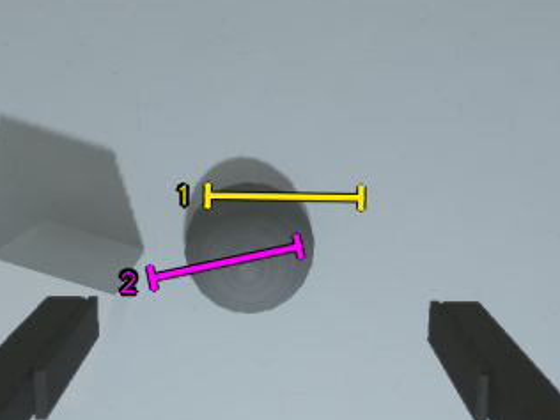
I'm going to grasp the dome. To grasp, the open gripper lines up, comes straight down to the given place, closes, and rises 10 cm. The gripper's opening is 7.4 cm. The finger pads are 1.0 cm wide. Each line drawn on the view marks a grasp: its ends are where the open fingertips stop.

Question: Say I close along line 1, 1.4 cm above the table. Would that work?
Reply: No
